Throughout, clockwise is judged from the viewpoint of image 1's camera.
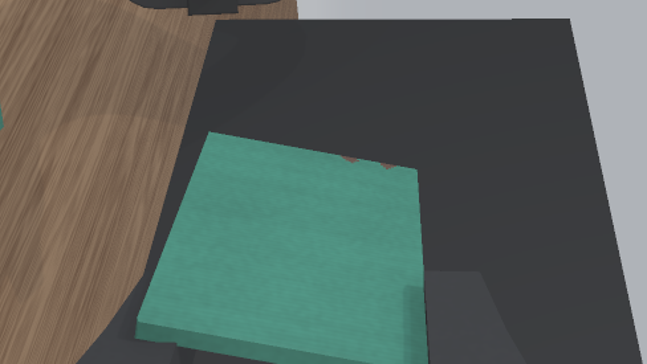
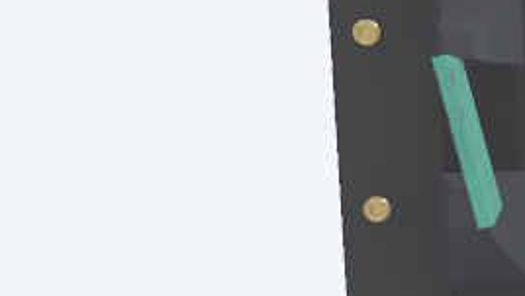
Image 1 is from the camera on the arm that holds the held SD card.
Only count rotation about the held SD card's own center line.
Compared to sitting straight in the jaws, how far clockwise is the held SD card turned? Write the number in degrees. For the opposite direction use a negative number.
12
